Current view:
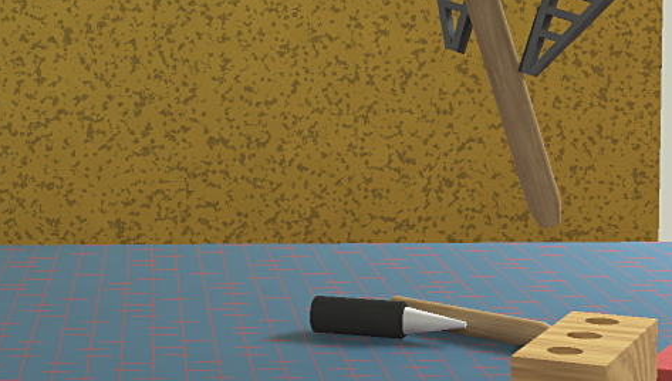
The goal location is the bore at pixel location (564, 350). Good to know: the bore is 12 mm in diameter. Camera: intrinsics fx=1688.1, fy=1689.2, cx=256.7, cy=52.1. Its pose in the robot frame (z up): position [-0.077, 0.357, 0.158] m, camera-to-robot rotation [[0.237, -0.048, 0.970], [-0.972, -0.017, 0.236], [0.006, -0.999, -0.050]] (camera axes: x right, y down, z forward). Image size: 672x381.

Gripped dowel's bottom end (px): (550, 224)
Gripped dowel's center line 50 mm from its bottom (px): (507, 83)
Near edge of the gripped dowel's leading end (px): (550, 227)
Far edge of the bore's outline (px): (564, 346)
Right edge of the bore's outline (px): (583, 351)
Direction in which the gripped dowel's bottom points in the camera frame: [0.30, 0.95, 0.05]
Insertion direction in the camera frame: [-0.01, 1.00, 0.05]
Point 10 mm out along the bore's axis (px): (565, 320)
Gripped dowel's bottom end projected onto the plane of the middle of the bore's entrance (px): (548, 338)
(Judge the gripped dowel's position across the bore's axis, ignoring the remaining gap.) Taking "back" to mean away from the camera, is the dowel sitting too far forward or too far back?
too far back
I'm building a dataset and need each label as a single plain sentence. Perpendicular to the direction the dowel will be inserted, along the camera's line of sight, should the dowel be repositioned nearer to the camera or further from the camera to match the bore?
It should be repositioned nearer to the camera.
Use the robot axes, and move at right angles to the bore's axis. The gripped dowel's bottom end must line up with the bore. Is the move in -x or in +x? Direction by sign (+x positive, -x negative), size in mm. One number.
-17
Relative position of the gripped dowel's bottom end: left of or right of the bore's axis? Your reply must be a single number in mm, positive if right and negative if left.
-5
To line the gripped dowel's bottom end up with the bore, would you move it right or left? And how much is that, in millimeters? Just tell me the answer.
Right, 5 mm
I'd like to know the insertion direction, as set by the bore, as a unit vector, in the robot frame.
[0.00, 0.00, -1.00]
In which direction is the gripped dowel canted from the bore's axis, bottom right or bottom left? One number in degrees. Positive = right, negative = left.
17
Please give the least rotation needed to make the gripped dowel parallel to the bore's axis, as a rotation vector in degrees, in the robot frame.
[17, 4, 0]
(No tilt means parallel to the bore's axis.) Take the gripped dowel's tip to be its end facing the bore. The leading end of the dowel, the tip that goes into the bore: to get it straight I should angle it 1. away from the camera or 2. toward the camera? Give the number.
2
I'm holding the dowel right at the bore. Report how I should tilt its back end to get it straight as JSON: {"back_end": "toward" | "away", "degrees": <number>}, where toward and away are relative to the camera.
{"back_end": "away", "degrees": 3}
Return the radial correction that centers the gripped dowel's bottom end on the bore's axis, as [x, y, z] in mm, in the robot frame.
[-16.8, -6.3, 0.0]
